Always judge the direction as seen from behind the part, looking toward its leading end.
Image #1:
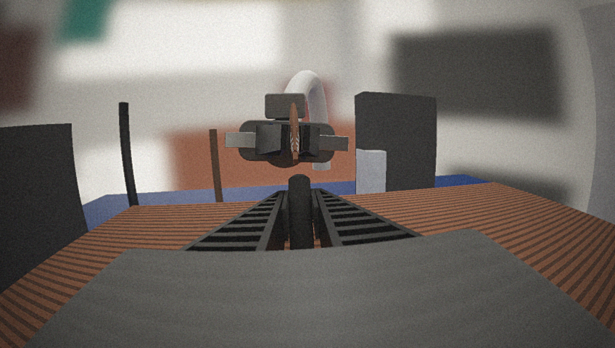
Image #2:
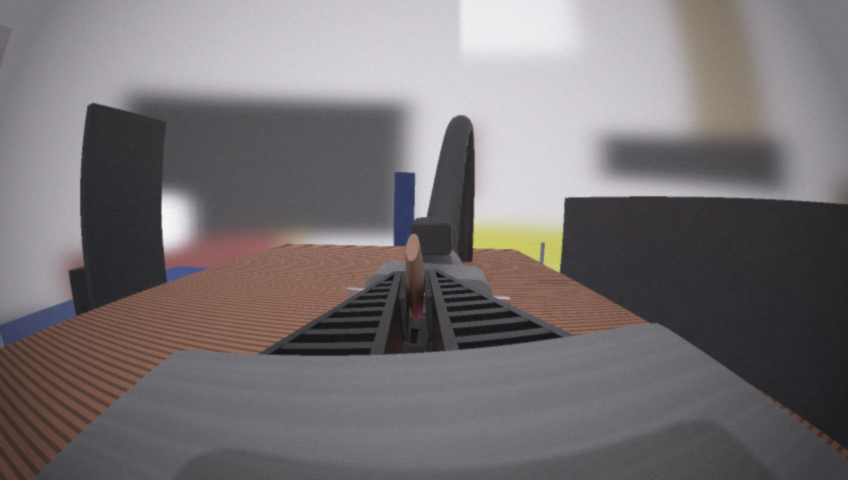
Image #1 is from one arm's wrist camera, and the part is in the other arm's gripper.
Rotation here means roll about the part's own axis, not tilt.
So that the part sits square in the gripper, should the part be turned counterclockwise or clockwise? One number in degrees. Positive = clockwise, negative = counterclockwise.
-7

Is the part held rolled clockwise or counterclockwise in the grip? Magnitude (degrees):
7 deg clockwise
